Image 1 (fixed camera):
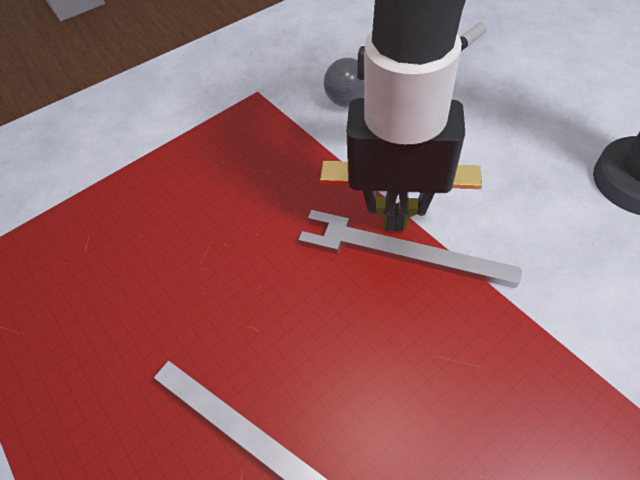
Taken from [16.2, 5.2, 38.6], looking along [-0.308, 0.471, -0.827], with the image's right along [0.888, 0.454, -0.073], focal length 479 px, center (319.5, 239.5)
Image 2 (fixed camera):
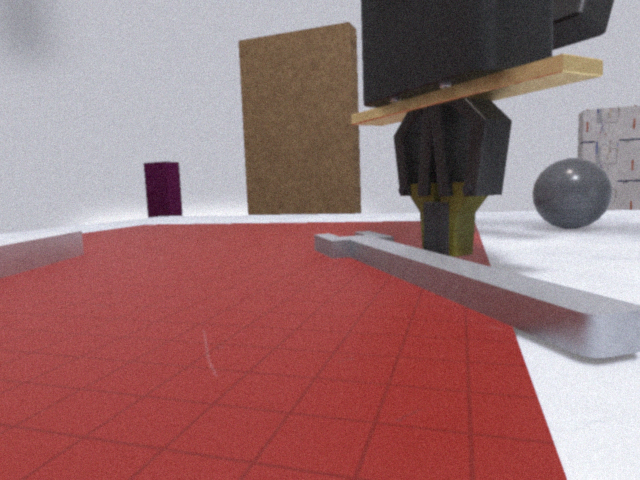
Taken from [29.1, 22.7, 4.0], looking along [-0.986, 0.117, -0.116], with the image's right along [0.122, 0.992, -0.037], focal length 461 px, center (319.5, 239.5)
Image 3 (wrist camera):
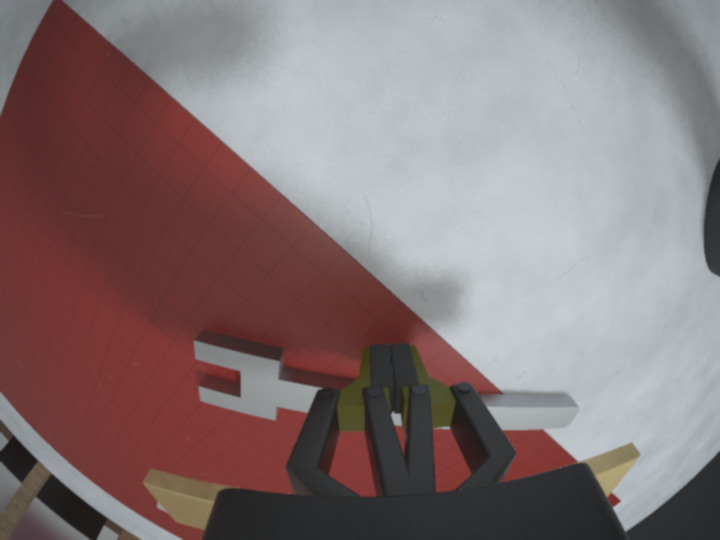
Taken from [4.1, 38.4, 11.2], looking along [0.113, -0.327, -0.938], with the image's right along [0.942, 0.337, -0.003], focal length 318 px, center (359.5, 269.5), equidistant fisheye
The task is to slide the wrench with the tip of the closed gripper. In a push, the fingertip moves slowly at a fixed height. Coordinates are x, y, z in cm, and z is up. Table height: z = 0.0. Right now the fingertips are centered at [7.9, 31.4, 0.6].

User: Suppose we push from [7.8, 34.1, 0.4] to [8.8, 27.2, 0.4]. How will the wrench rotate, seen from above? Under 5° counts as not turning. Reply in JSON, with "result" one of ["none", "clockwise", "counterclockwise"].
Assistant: {"result": "counterclockwise"}
